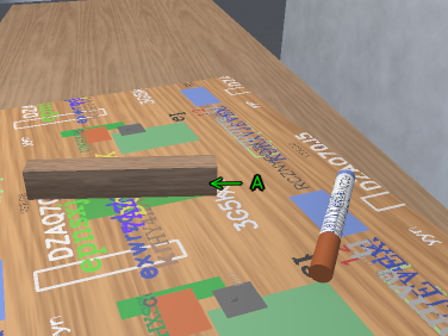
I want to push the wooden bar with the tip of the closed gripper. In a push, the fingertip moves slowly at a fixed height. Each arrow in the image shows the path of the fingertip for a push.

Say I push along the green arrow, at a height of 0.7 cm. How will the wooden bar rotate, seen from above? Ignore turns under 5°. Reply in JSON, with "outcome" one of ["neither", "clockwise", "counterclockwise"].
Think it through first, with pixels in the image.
The push goes from (240, 183) to (211, 183).
In the image, it goes mostly left.
The center of mass is at (121, 177). Projected to the push's height, it's at (121, 184).
The push's line passes through the center of mass.
Pushing left, through the center of mass, slides it with almost no turn.
Answer: {"outcome": "neither"}
